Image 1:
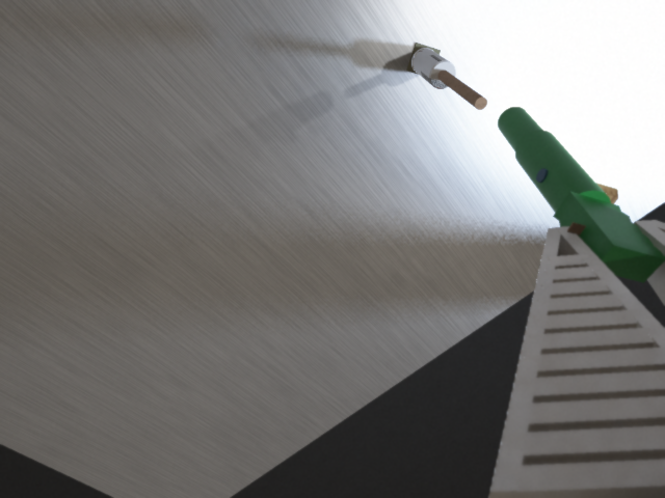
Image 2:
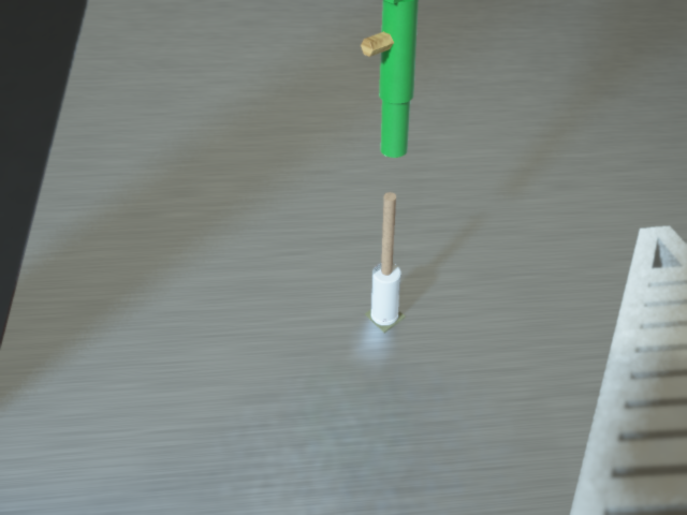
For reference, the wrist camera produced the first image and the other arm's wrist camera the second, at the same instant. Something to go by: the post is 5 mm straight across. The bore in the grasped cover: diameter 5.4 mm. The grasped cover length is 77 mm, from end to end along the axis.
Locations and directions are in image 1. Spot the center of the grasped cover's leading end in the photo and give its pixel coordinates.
(512, 120)
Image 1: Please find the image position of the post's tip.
(481, 103)
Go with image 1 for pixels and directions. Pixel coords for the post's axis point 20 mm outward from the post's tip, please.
(503, 119)
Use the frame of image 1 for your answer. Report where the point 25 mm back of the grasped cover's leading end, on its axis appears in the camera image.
(538, 152)
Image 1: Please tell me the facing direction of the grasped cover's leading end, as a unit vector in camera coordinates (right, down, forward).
[0.01, -0.61, 0.80]
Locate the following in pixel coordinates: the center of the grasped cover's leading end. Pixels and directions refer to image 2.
(394, 150)
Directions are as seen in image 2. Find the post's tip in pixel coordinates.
(390, 196)
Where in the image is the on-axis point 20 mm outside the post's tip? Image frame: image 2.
(391, 158)
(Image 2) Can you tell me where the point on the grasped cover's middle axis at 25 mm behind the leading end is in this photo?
(396, 88)
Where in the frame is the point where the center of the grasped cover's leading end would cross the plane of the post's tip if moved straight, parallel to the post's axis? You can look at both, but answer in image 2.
(391, 198)
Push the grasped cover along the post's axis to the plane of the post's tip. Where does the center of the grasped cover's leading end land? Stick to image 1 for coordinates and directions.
(484, 100)
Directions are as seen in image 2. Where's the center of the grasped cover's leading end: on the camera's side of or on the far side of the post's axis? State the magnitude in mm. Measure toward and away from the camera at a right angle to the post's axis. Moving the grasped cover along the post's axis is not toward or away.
1.3 mm to the camera's side
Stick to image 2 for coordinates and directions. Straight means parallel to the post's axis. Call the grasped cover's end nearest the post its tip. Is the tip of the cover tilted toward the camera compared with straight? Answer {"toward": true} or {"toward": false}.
{"toward": true}
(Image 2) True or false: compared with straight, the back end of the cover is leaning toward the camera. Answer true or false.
false
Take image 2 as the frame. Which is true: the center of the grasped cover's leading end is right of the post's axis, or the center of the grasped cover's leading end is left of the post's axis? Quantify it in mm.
0.7 mm right
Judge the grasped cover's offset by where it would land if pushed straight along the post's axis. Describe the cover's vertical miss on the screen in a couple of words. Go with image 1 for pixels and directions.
Too far up
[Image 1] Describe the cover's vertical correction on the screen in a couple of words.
Move it down
